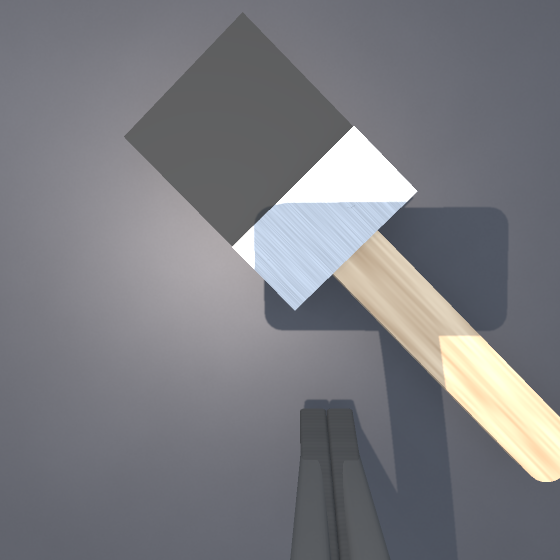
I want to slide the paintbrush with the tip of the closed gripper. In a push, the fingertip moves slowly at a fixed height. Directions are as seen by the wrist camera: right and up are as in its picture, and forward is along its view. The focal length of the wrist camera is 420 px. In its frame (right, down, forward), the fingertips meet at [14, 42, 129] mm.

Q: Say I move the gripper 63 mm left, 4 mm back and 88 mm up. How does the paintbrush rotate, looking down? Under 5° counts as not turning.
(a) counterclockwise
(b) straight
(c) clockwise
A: b

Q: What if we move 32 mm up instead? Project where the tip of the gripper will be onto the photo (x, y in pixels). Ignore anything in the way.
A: [325, 314]

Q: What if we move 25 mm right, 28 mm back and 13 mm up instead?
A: [442, 402]

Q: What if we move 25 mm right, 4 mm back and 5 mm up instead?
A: [411, 405]
